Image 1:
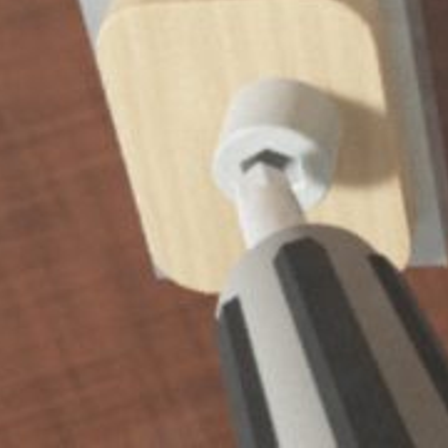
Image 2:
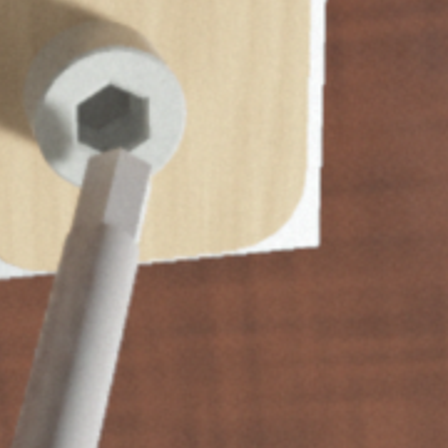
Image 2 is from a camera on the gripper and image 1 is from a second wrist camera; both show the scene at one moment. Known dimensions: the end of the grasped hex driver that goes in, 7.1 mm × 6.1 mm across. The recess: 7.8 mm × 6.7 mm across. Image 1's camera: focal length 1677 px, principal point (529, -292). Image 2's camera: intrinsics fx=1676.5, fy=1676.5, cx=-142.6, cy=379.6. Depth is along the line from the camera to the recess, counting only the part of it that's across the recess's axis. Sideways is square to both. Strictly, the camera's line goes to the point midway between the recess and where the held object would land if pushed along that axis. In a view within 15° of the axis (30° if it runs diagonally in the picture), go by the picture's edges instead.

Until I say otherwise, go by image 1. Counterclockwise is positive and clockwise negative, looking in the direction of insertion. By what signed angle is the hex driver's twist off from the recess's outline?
-4°
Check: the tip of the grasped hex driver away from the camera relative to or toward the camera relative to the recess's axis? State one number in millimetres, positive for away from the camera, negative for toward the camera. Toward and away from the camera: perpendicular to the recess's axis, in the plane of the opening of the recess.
-2.8
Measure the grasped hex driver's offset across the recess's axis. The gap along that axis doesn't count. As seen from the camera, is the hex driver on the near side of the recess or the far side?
near
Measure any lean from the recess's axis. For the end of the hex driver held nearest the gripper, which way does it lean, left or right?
right
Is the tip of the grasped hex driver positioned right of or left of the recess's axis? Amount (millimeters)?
Left, 0.8 mm
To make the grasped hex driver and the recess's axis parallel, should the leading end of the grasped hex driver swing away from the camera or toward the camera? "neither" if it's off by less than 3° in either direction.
Toward
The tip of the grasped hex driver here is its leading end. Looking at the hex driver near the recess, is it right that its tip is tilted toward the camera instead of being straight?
No
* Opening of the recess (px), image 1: (272, 174)
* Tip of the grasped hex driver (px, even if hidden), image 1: (261, 190)
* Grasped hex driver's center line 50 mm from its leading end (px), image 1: (317, 338)
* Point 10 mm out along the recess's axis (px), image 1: (258, 233)
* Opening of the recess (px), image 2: (111, 121)
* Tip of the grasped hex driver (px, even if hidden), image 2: (120, 170)
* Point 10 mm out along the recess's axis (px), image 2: (129, 156)
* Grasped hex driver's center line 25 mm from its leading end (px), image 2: (71, 375)
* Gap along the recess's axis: 5.8 mm
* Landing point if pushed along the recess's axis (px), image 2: (110, 149)
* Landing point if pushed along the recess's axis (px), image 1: (269, 156)
